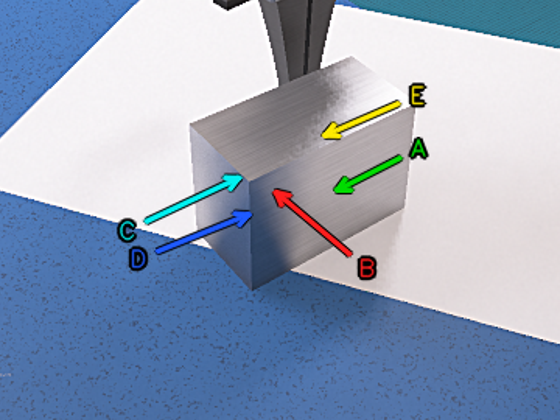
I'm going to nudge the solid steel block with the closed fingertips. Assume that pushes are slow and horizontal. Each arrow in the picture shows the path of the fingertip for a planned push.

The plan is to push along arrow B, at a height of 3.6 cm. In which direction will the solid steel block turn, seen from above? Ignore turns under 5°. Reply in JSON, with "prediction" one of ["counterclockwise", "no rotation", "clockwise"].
{"prediction": "clockwise"}
